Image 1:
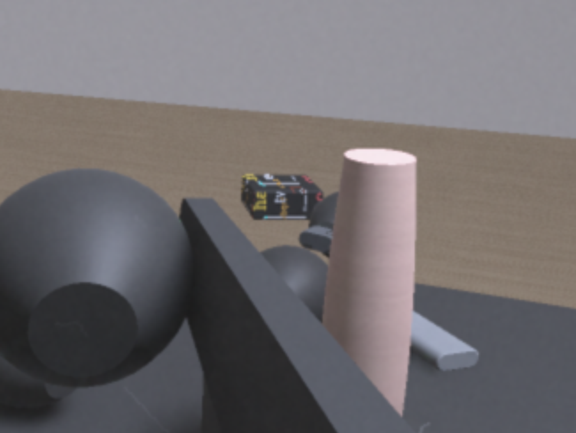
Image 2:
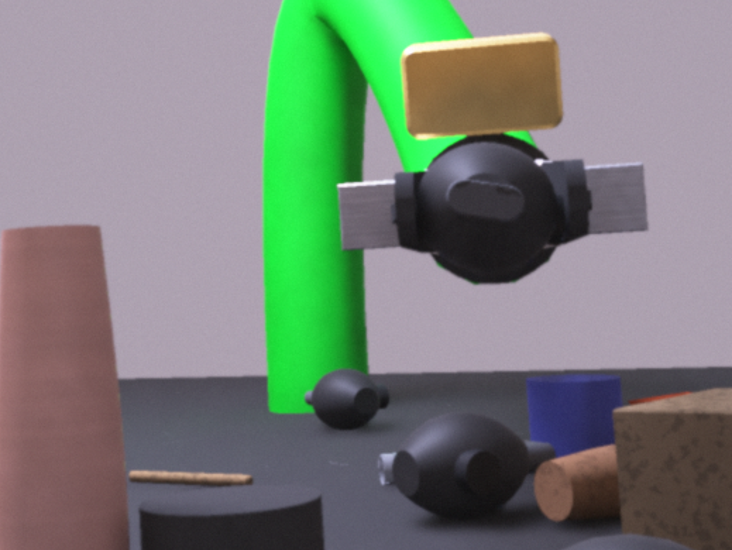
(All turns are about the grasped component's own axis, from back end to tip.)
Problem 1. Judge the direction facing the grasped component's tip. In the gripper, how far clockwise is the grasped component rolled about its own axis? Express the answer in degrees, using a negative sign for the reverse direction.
13
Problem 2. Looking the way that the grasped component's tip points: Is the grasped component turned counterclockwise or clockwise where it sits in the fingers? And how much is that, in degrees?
13 deg counterclockwise
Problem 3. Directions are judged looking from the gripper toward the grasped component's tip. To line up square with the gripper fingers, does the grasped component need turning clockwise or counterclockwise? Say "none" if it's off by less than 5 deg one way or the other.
clockwise
